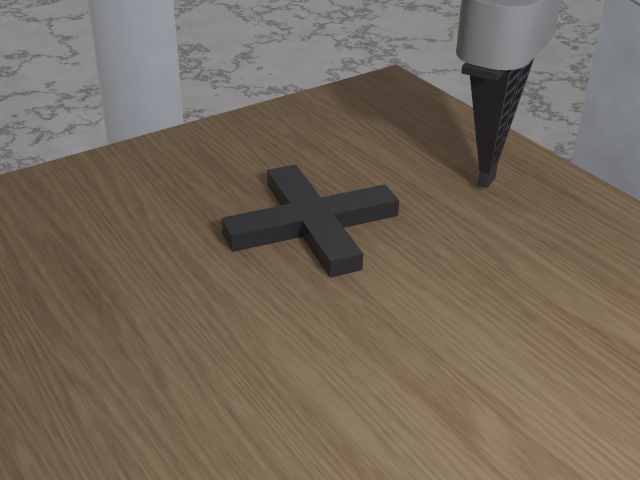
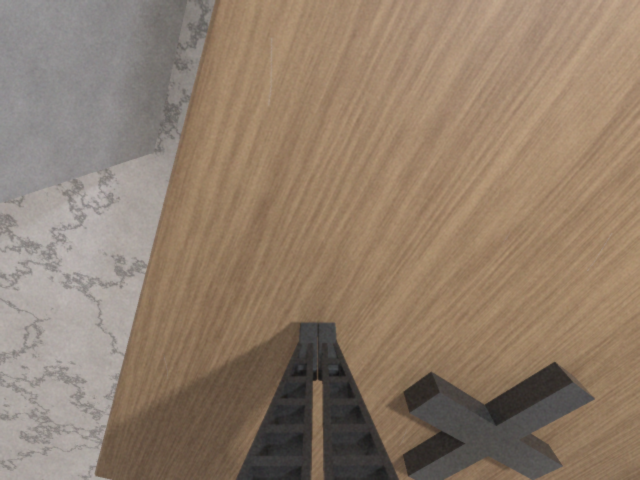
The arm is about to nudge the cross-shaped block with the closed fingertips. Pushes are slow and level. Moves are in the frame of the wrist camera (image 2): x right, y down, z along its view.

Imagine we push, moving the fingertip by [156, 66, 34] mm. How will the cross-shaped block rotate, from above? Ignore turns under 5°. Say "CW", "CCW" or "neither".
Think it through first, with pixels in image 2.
The push goes from [317, 327] to [577, 419].
In image 2, it goes mostly right.
The center of mass is at [486, 430].
The push's line passes above the center of mass.
Pushing right, above the center of mass, turns it clockwise.
Answer: CW
